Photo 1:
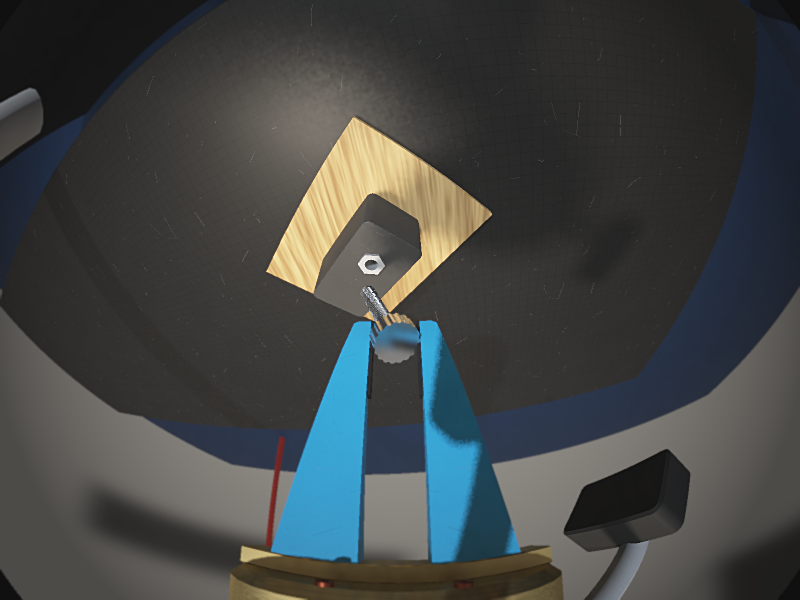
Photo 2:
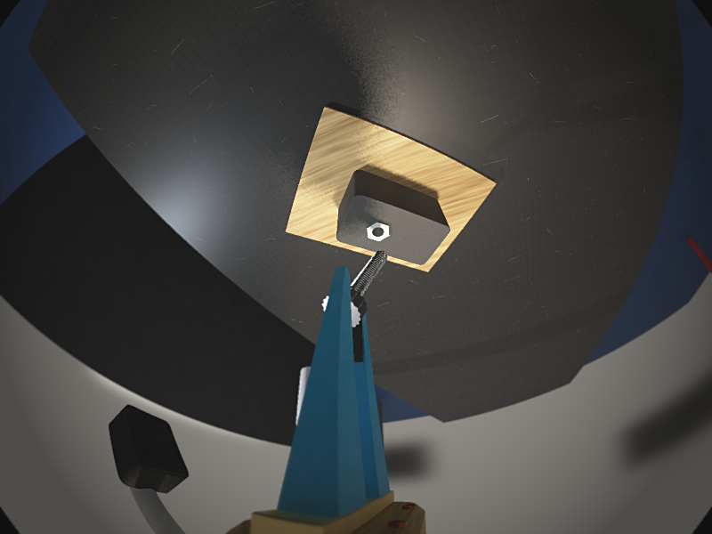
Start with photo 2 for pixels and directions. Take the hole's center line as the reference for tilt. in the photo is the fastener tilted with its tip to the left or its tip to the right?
right

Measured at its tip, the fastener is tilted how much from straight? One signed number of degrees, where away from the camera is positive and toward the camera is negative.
+16°

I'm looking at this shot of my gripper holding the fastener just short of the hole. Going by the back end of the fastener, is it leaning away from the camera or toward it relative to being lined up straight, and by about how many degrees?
Toward the camera, 16°

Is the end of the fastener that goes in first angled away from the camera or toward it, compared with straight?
away
